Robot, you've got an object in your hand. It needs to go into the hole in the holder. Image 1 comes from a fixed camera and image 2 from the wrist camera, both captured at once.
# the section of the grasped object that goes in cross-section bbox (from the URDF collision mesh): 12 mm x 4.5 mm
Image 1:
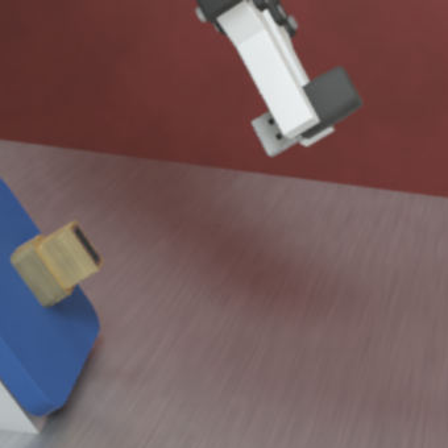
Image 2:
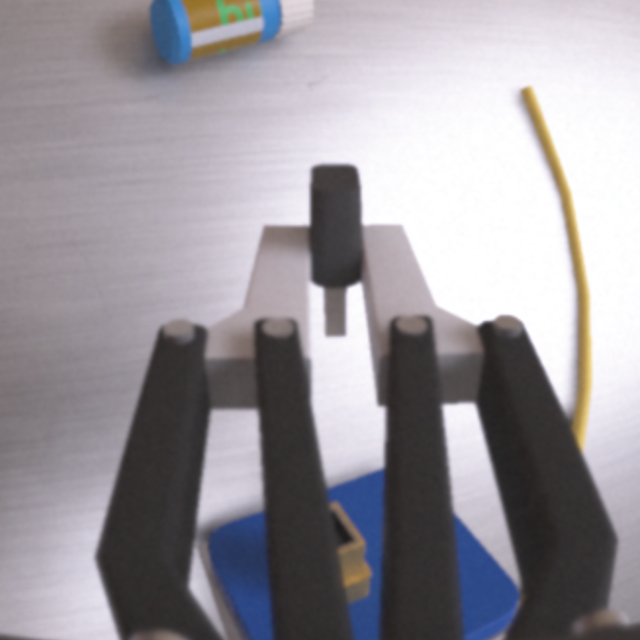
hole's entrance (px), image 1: [87, 245]
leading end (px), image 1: [261, 139]
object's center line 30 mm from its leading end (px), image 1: [345, 89]
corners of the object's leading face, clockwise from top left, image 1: [250, 121], [254, 123], [272, 157], [268, 155]
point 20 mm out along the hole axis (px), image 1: [137, 215]
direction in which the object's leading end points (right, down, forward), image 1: [-0.84, 0.46, 0.29]
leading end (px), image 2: [334, 321]
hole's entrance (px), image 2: [335, 528]
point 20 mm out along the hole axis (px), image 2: [336, 476]
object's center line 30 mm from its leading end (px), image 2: [335, 187]
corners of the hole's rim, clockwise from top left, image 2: [316, 515], [333, 509], [355, 540], [337, 547]
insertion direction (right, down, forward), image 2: [0.02, 0.89, 0.46]
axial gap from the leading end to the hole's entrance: 6.7 cm
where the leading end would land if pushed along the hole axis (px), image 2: [331, 529]
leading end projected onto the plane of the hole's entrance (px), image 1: [87, 243]
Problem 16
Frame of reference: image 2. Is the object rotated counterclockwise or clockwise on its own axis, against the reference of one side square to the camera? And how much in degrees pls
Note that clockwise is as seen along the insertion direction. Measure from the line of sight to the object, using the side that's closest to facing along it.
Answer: counterclockwise, 3°
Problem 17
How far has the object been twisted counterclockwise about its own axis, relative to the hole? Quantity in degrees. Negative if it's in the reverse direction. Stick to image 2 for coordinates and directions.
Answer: -25
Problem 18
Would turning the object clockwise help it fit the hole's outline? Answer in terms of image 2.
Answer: No.
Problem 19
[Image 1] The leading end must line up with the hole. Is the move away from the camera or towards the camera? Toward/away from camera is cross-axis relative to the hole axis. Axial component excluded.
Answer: towards
